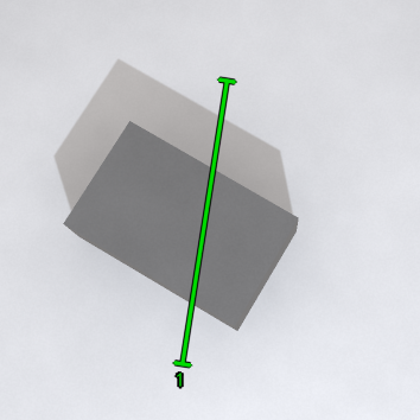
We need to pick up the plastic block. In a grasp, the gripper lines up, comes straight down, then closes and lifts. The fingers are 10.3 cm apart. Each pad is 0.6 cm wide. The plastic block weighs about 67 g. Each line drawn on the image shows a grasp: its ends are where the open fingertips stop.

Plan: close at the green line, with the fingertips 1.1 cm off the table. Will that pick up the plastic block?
Yes.
